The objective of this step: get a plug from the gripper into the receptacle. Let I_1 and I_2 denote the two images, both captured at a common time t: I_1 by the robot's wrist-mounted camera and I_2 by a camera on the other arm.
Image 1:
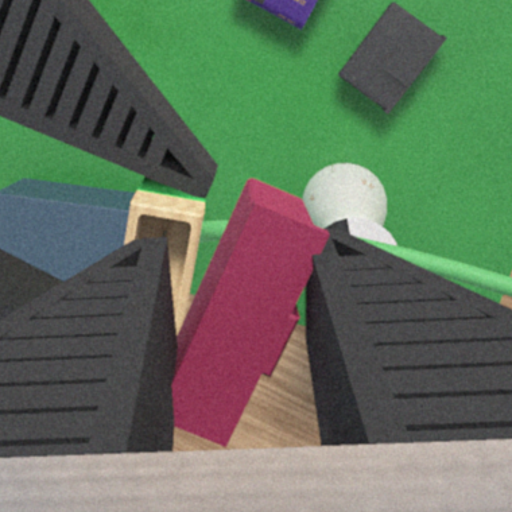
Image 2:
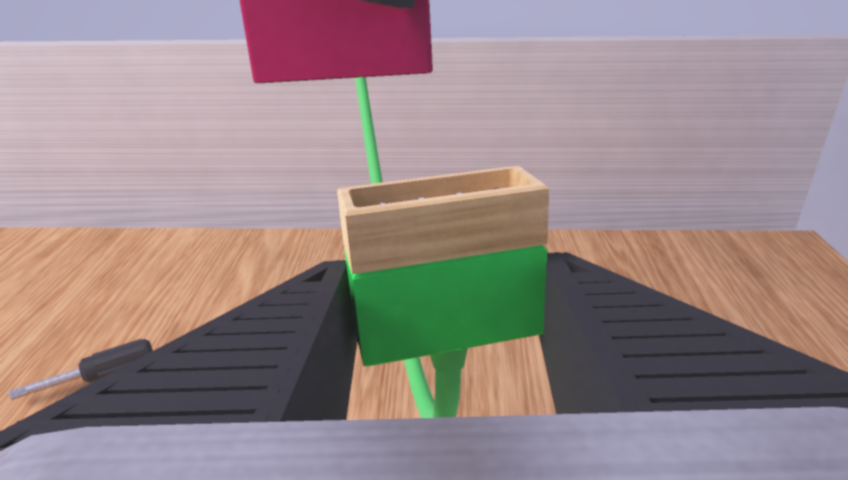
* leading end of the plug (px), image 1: [237, 274]
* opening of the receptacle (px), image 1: [152, 297]
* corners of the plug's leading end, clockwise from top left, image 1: [248, 175], [305, 200], [226, 367], [172, 345]
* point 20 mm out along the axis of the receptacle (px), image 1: [139, 345]
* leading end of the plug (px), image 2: [345, 74]
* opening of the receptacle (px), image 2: [440, 186]
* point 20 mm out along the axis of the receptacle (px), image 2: [433, 48]
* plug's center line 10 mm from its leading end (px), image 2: [338, 5]
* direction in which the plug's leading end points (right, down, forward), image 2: [0.06, 0.91, 0.41]
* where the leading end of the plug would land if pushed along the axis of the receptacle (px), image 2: [356, 173]
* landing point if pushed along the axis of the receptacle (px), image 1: [235, 244]
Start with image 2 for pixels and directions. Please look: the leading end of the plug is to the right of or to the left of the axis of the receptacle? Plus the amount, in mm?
13.0 mm left
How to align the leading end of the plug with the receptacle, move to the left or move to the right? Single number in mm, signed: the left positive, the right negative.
-13.0
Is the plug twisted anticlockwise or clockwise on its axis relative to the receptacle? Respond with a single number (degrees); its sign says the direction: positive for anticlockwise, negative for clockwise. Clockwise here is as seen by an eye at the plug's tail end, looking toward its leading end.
-13
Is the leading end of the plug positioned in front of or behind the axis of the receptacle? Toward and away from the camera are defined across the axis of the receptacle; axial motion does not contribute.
behind
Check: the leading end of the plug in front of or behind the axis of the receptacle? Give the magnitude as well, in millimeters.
9.8 mm behind
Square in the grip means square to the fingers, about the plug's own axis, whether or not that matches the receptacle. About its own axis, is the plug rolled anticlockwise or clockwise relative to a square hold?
clockwise
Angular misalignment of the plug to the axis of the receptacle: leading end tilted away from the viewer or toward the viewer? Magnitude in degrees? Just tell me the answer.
0°
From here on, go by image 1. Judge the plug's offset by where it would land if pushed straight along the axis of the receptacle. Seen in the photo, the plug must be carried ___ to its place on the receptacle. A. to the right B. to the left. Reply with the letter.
B
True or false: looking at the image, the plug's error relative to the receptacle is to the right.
True
